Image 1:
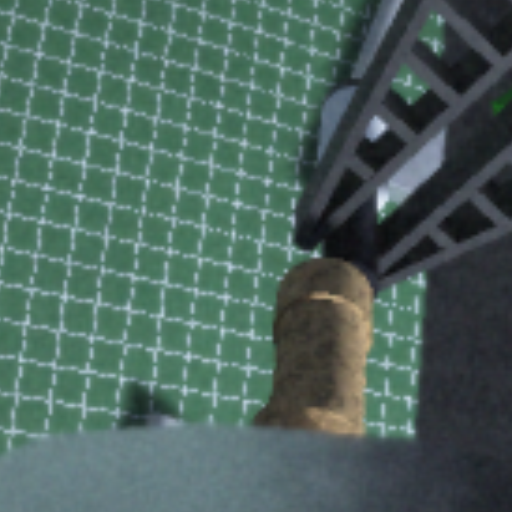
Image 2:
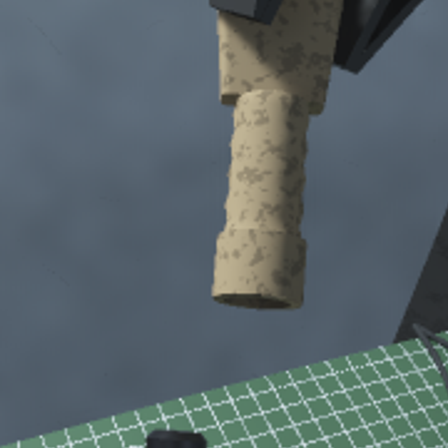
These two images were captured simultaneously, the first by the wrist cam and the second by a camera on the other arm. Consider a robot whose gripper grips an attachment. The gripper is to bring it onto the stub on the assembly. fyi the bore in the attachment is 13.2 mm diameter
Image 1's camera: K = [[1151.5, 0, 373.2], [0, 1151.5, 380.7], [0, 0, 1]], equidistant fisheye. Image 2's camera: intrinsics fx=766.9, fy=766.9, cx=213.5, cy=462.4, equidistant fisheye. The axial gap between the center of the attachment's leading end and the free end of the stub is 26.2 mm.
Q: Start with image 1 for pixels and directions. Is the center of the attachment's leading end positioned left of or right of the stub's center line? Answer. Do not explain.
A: left
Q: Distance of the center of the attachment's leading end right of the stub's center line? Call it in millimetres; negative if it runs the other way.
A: -4.6
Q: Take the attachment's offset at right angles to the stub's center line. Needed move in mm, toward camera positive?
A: -15.2 mm
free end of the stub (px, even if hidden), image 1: [348, 291]
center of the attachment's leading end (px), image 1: [324, 297]
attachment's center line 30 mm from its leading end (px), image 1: [317, 396]
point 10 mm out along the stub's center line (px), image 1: [347, 318]
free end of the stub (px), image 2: [177, 430]
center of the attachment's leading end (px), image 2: [257, 302]
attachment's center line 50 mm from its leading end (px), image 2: [274, 71]
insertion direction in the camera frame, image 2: [-0.08, 1.00, 0.06]
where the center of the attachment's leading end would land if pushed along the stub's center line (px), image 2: [246, 437]
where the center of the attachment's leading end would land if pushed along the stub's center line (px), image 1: [329, 228]
